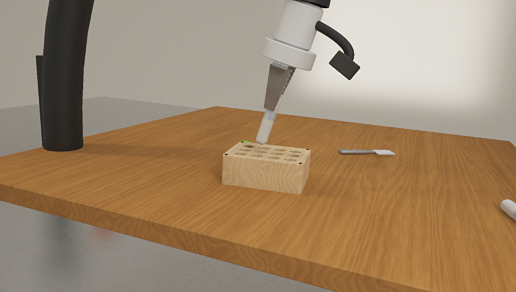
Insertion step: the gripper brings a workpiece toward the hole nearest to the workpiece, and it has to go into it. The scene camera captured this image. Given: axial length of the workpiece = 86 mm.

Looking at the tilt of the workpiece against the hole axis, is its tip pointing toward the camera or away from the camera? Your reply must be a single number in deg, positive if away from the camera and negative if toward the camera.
0
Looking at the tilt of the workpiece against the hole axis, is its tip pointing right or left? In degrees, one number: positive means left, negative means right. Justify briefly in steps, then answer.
Tip at (260, 144)
50 mm back along its center line: (270, 115)
If it were straight, that would be at (261, 113)
The difference has a component of 8.3 px right
At about 0.63 px/mm, that's 8.3 / 0.63 = 13.2 mm
Its top leans asin(13.2 / 50) = 15° that way, so its tip points left
Final answer: 15
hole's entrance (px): (260, 151)
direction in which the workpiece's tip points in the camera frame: [-0.32, 0.92, 0.23]
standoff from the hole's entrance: 13.9 mm
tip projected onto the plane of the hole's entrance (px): (259, 152)
